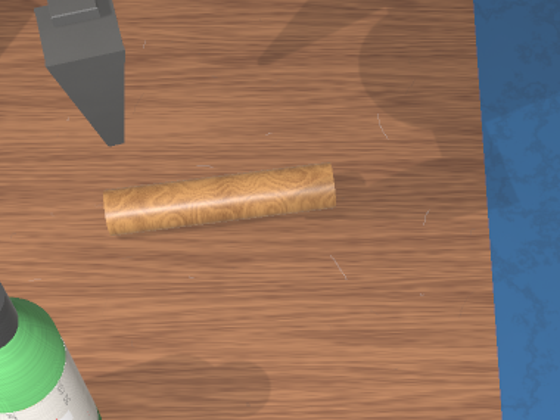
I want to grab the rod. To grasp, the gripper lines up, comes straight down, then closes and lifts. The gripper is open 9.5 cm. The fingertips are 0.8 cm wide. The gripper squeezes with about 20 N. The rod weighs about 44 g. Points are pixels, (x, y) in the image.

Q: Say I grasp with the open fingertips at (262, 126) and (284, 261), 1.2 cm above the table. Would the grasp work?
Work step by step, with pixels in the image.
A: Way in: clear.
The fingers overlap it by 1.5 cm from their tips.
Width at the pads: 2.6 cm
Once gripped, the pads press on it head-on.
Weight: about 44 g
Center of mass: (221, 198), 3.1 cm horizontally from the middle of where it's gripped
The pads can hold that.
Answer: Yes.
